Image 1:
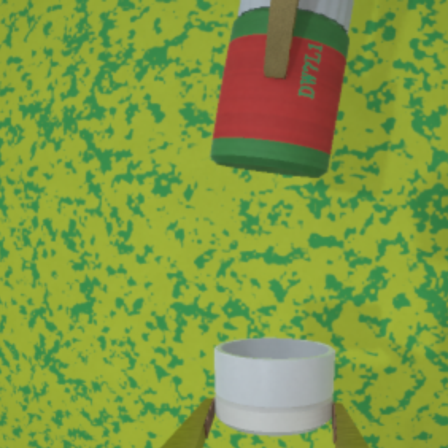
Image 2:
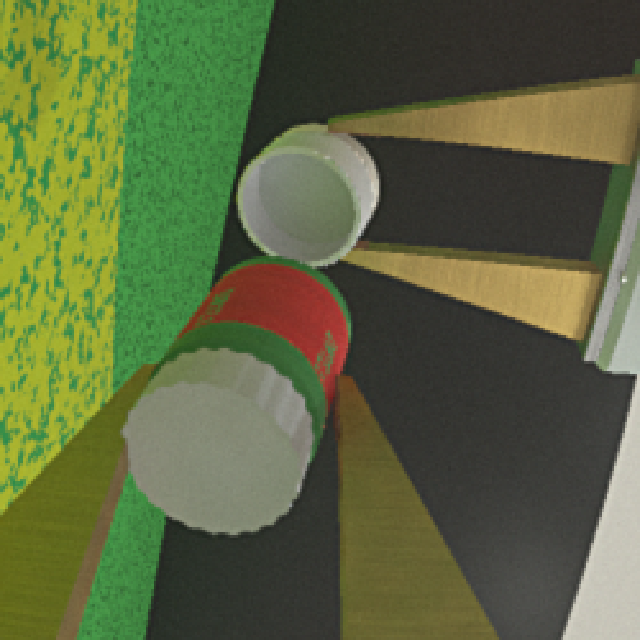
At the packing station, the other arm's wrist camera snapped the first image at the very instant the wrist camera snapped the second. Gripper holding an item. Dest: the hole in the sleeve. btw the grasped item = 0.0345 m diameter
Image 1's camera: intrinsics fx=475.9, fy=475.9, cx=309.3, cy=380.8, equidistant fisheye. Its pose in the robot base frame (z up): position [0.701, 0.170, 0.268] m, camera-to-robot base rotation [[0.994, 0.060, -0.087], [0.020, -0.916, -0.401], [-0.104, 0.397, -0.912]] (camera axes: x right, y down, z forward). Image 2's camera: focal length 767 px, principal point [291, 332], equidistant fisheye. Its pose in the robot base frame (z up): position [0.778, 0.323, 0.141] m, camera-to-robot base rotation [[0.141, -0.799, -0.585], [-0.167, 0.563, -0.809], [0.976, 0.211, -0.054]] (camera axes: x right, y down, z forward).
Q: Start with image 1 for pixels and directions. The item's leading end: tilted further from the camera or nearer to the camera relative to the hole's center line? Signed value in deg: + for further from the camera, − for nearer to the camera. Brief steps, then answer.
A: Leading end at [267, 170]
20 mm back along its center line: [278, 105]
If it were straight, that would be at [270, 106]
The difference has a component of 2.6 px nearer to the camera
At about 1.03 px/mm, that's 2.6 / 1.03 = 2.5 mm
Its rear end leans asin(2.5 / 20) = 7° that way, so its leading end points further from the camera
Answer: 7
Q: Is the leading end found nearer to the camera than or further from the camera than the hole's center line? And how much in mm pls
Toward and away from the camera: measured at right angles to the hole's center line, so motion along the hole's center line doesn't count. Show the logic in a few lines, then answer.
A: Image 1: leading end at [267, 170], hole at [275, 347]
Image 2: leading end at [279, 321], hole at [297, 209]
Let g be the gap along the axis, d the offset away from image 1's camera, and s the offset to the right in image 1
s ≈ -3.8 mm
In image 1 it looks 51.9 mm out along the axis: 0.98 g + 0.18 d = 51.9
In image 2 it looks 13.3 mm across the axis (right is positive): -0.8 d - 0.6 s = 13.3
Solving: g = 55.5 mm, d = -13.8 mm
Answer: 13.8 mm nearer
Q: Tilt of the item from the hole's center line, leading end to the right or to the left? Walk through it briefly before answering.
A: Leading end at [267, 170]
20 mm back along its center line: [278, 105]
If it were straight, that would be at [270, 106]
The difference has a component of 7.5 px to the right
At about 3.43 px/mm, that's 7.5 / 3.43 = 2.2 mm
Its rear end leans asin(2.2 / 20) = 6° that way, so its leading end points to the left
Answer: left
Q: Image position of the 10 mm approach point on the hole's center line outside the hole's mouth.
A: [275, 317]
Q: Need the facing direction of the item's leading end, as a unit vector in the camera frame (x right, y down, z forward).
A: [-0.15, 0.92, 0.36]
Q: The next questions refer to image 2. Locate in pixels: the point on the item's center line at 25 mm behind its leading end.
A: [254, 372]
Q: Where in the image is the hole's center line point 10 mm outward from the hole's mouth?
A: [286, 222]
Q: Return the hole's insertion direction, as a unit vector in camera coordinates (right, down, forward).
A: [0.32, -0.52, 0.79]
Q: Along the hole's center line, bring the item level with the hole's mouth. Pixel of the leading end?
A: [342, 225]
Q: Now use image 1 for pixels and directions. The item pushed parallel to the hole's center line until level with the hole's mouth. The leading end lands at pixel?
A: [262, 355]
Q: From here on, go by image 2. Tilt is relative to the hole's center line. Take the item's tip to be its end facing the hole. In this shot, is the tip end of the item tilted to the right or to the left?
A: It's tilted to the left.
